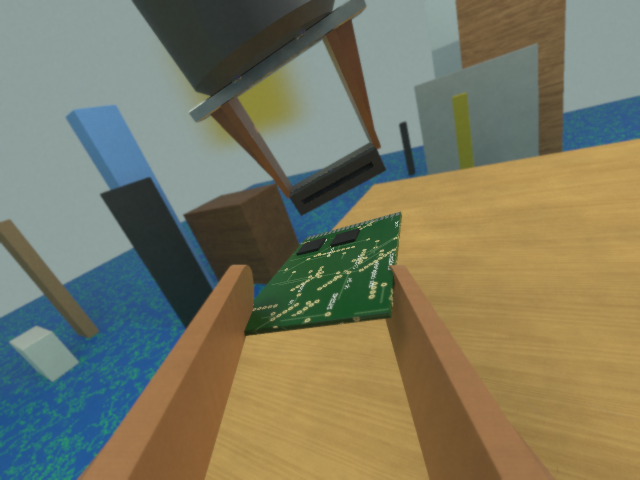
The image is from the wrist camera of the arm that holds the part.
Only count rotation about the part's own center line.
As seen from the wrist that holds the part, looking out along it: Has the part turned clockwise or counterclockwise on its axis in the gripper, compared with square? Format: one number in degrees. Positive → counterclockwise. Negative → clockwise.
22
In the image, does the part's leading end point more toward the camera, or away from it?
away
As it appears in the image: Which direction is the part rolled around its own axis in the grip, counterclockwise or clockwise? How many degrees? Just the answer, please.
counterclockwise, 22 degrees
